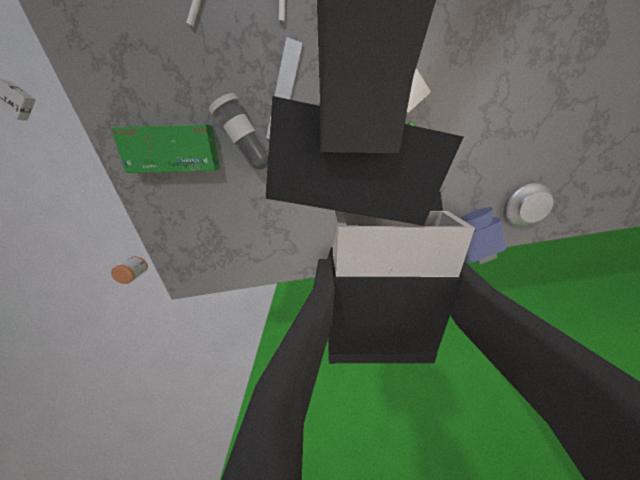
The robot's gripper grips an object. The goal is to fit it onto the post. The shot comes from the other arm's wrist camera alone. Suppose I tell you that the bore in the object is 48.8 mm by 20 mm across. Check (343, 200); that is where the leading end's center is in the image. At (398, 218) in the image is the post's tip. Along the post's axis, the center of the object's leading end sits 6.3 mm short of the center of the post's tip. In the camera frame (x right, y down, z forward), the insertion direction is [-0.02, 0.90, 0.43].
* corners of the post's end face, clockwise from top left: (334, 209), (447, 210), (474, 227), (338, 226)
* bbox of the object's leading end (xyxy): [265, 178, 423, 226]
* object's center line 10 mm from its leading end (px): (350, 173)
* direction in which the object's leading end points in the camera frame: [-0.18, 0.85, 0.49]
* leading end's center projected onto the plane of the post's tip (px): (342, 216)
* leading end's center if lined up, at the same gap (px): (401, 201)

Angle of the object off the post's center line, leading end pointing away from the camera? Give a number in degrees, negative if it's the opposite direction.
2

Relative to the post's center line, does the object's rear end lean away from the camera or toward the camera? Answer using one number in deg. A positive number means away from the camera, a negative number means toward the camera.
-2

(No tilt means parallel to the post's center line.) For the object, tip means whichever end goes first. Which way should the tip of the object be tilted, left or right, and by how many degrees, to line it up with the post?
Right, 10 degrees

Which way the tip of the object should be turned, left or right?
It should be turned to the right.

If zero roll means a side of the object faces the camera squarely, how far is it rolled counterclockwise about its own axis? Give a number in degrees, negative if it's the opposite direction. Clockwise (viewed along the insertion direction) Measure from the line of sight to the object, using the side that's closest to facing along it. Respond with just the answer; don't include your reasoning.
10

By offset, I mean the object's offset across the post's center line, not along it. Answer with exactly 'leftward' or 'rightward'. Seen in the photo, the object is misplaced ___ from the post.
leftward

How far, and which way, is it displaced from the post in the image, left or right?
20.7 mm left

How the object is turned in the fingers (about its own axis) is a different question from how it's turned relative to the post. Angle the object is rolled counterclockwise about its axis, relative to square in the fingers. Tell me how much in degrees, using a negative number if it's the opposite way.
0
